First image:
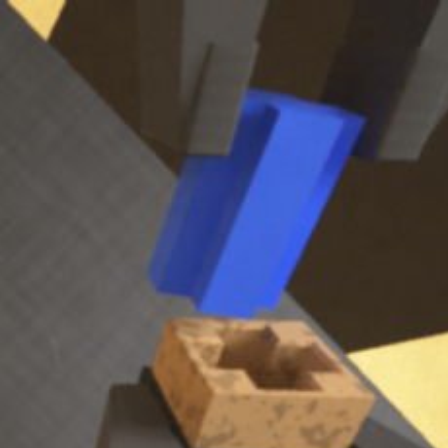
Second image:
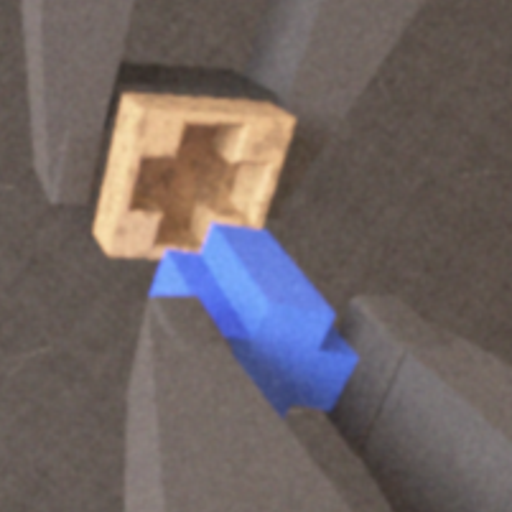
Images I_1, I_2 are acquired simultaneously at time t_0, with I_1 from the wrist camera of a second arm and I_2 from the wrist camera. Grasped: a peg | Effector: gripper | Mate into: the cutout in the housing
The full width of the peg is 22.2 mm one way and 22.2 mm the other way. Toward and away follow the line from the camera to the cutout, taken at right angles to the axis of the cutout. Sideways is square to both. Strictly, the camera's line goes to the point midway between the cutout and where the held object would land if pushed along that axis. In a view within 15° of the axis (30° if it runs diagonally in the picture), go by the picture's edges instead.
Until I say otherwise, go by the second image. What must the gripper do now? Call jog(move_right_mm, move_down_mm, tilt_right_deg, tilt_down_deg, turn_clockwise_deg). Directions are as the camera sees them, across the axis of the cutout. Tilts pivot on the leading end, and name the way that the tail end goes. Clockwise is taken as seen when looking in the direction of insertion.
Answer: jog(-5.1, -16.0, 5, -1, -4)

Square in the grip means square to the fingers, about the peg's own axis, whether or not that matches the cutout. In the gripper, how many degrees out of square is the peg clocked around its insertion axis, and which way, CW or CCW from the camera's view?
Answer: 7° CW

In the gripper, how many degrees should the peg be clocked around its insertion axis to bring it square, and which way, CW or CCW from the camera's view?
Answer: 7° CCW
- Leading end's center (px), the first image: (208, 290)
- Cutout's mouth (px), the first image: (262, 354)
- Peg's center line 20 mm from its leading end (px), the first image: (252, 182)
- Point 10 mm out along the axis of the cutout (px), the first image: (283, 302)
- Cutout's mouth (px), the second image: (198, 190)
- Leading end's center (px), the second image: (217, 282)
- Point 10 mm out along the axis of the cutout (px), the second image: (218, 209)
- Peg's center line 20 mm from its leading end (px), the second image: (248, 333)
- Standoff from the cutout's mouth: 4.8 mm
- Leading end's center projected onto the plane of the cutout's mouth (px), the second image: (208, 272)
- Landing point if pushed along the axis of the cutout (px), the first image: (200, 313)
